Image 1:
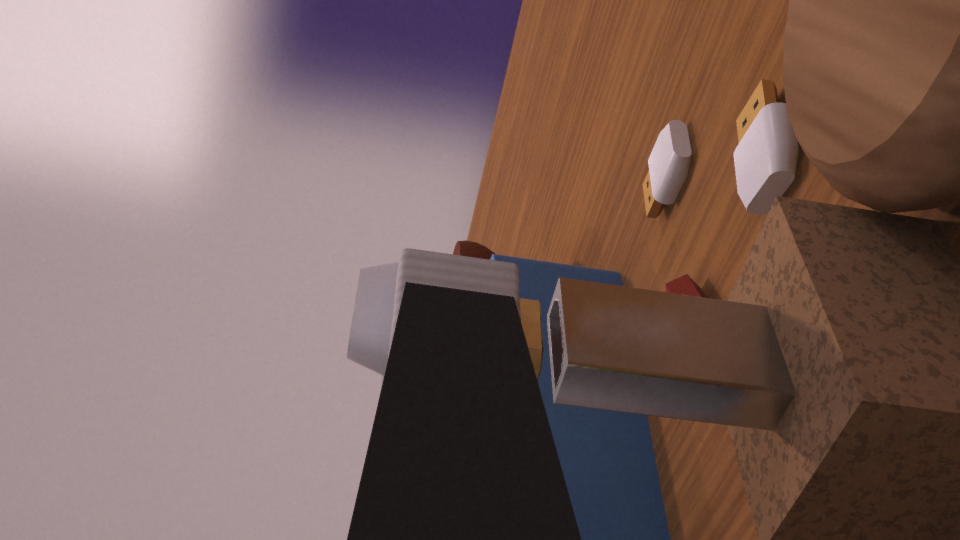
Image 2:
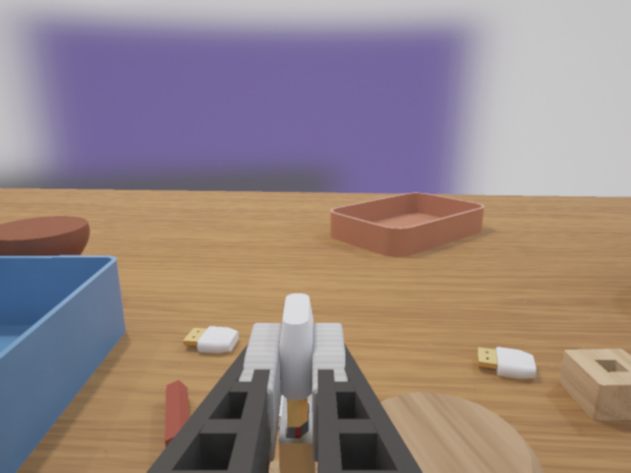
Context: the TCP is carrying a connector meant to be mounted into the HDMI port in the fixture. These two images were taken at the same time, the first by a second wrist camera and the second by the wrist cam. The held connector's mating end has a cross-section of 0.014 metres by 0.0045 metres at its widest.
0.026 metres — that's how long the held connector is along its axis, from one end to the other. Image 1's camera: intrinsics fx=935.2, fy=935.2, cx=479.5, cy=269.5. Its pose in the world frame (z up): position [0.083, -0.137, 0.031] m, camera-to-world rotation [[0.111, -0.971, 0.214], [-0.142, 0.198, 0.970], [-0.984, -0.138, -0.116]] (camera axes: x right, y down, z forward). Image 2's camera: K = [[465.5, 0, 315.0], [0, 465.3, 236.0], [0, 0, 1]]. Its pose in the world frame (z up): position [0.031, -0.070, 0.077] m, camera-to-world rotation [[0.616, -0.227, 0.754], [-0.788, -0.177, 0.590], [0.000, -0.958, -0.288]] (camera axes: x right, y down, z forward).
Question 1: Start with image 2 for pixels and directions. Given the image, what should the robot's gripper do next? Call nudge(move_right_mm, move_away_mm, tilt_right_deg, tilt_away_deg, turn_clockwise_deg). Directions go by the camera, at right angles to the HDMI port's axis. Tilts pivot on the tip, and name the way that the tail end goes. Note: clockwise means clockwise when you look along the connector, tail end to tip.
nudge(0.0, 0.1, 0, 0, 0)
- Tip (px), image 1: (538, 336)
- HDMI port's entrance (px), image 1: (556, 338)
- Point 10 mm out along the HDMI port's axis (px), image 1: (486, 329)
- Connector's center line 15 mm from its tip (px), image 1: (433, 322)
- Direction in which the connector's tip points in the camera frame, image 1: [0.98, 0.14, 0.11]
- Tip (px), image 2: (298, 407)
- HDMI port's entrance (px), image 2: (298, 416)
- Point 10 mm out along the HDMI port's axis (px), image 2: (297, 380)
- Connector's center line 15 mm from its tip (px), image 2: (297, 351)
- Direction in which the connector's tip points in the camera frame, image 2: [0.01, 0.96, 0.28]
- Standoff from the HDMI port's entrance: 3 mm
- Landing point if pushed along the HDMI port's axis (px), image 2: (298, 417)
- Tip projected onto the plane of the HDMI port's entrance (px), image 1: (556, 338)
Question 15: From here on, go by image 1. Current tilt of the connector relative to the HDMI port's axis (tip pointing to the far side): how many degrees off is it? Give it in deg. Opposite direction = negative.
-0.5
